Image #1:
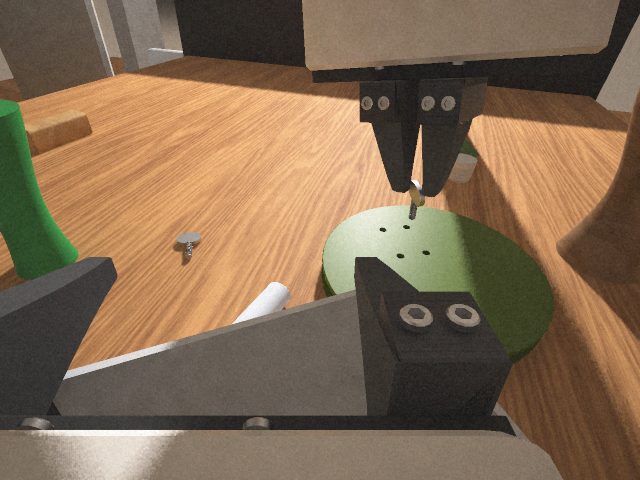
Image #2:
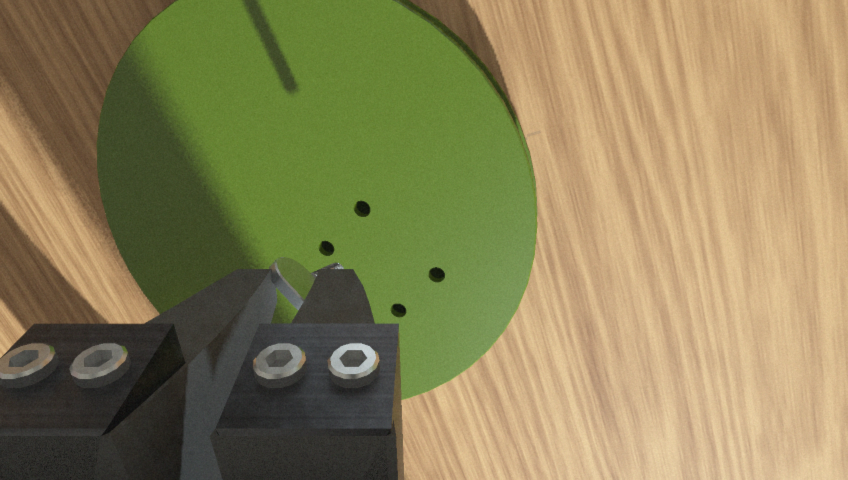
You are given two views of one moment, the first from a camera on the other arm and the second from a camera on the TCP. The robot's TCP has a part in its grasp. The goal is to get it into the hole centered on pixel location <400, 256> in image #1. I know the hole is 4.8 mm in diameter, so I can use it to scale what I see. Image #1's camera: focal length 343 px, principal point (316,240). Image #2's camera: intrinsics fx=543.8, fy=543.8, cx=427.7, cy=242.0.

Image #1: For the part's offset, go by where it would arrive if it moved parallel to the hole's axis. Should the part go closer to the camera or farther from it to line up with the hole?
Closer

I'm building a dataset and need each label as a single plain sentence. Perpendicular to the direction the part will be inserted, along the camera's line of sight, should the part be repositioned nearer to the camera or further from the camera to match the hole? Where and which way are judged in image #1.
It should be repositioned nearer to the camera.

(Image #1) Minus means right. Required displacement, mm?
1.2 mm

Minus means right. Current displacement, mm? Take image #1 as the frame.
-1.2 mm

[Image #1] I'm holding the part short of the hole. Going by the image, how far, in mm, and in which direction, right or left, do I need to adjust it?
1.2 mm, left

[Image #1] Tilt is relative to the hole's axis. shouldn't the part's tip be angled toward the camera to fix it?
yes

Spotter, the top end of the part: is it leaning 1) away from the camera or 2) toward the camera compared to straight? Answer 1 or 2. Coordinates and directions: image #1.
2

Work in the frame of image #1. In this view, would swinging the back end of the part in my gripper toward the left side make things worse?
Yes

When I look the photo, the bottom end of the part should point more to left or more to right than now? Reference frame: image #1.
left
